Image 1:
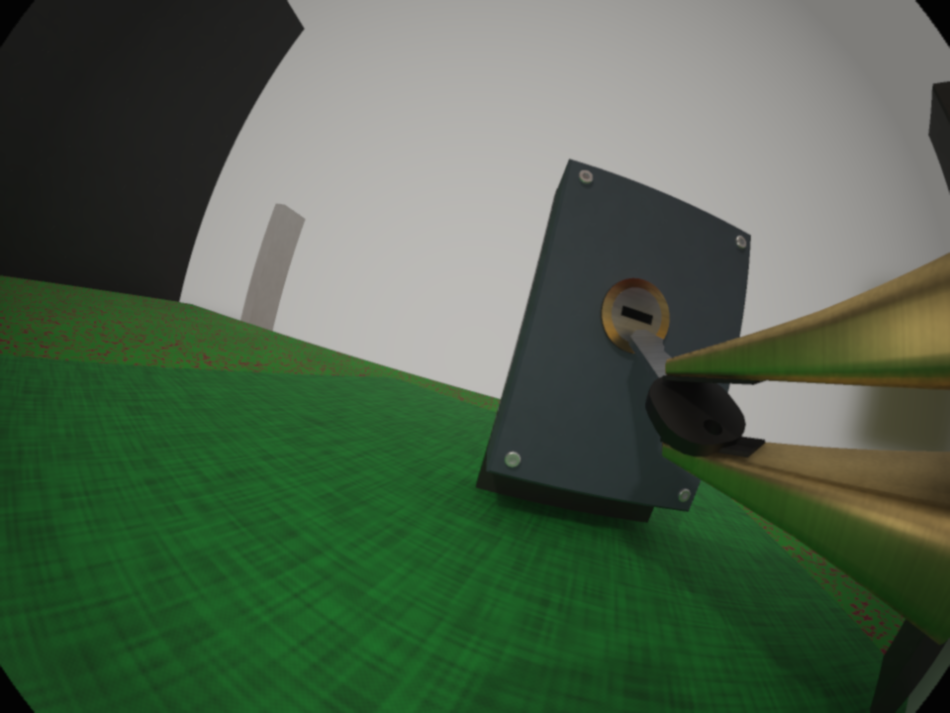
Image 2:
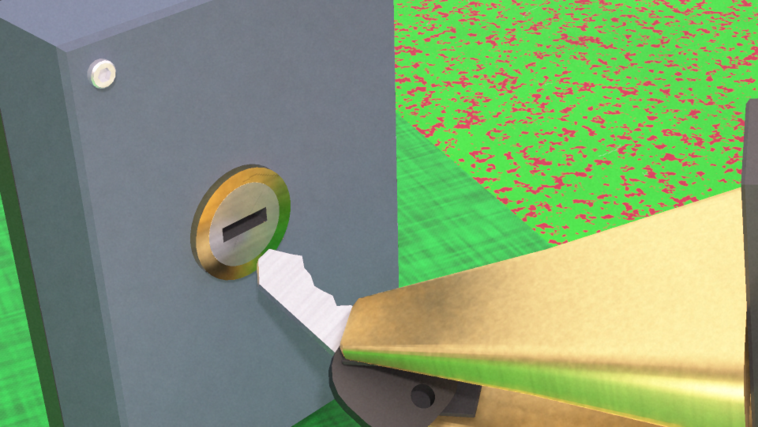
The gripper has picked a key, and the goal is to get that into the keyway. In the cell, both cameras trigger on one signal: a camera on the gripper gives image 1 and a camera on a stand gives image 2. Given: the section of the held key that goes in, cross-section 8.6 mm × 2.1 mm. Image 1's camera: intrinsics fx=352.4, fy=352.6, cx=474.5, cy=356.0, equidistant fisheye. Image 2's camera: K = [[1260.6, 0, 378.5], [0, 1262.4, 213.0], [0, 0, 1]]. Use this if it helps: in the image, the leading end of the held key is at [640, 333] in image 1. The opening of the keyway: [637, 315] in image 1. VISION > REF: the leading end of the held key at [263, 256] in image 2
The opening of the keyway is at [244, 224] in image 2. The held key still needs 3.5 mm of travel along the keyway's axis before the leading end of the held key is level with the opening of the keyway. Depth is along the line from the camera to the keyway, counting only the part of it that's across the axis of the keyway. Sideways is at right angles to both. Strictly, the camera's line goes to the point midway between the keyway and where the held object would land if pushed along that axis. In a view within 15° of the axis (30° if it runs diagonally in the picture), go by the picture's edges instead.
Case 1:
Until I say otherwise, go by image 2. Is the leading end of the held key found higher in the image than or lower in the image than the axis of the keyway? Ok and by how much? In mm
3.0 mm lower
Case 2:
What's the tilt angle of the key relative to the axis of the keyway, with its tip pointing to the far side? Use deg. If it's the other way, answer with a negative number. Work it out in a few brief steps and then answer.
If it were straight, the key would be seen about 48° from end-on
It's seen about 81° from end-on
Its tail end leans 81 - 48 = 33° to the far side, so its tip points to the near side
Answer: -33
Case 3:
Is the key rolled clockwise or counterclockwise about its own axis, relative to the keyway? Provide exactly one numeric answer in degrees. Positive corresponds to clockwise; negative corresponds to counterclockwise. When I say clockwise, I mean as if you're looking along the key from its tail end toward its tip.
-17
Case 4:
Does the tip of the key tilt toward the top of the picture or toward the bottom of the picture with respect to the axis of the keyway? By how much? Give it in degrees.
11° up
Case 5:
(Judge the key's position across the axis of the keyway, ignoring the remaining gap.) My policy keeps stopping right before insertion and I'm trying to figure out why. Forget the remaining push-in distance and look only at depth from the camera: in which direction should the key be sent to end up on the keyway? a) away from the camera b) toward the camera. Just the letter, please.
b
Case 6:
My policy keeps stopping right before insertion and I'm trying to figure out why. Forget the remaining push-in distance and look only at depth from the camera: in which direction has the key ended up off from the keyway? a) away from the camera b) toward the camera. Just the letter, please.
a
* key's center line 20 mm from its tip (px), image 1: [676, 383]
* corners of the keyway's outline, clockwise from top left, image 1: [622, 305], [653, 315], [651, 325], [620, 315]
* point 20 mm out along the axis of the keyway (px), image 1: [674, 306]
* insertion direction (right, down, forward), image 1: [0.05, -0.01, 1.00]
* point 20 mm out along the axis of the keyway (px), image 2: [327, 272]
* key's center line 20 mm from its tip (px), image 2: [353, 338]
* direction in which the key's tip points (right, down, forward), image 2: [-0.74, -0.66, 0.12]
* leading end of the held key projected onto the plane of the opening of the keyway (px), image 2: [249, 248]
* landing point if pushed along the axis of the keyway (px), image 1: [634, 334]
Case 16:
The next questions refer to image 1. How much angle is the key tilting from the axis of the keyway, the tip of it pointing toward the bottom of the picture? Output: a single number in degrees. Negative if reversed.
-34
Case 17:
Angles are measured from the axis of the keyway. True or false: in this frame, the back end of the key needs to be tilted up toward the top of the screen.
True
